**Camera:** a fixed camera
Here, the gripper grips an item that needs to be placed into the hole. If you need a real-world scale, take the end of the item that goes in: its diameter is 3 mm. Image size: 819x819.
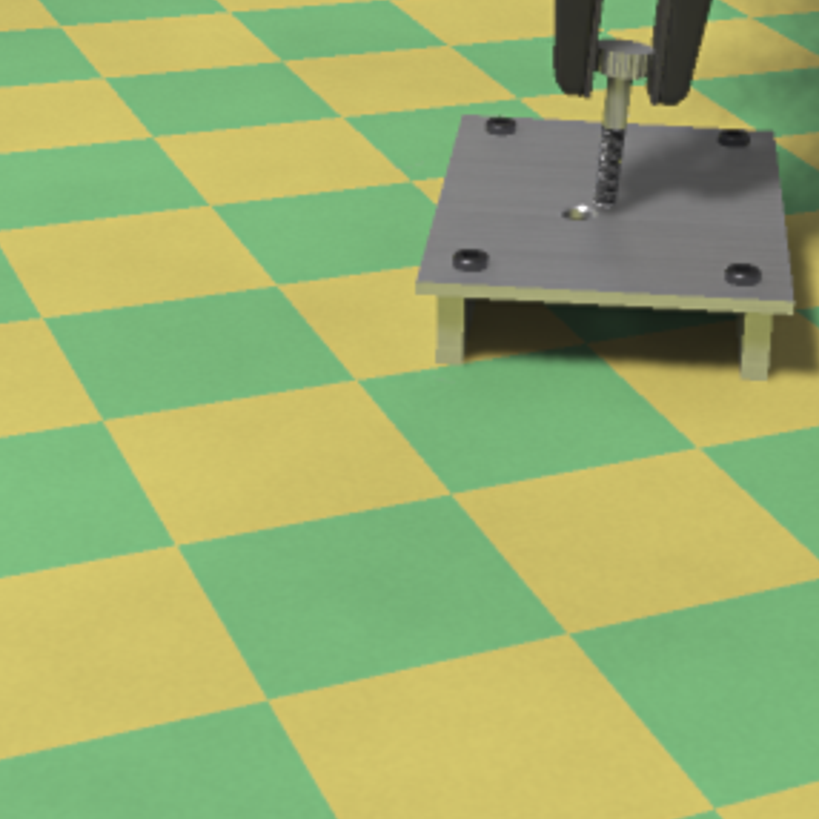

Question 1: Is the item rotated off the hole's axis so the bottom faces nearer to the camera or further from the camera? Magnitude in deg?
3.2° nearer

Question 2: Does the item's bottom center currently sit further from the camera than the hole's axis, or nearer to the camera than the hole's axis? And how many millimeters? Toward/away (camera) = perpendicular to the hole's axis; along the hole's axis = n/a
0.3 mm further

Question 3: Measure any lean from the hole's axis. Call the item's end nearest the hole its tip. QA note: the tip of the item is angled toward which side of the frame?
Left

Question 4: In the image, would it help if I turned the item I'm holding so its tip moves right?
Yes
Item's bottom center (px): [604, 203]
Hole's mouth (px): [577, 213]
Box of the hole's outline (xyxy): [560, 206, 594, 219]
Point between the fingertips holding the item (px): [618, 93]
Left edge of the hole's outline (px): [560, 212]
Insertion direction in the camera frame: [-0.05, 0.92, 0.39]
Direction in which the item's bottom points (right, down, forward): [-0.13, 0.93, 0.33]
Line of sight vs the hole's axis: 68.6°
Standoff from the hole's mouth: 1.3 mm
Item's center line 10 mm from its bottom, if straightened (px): [607, 123]
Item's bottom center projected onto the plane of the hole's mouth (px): [603, 213]
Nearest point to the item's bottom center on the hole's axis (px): [578, 202]
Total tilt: 5.5°
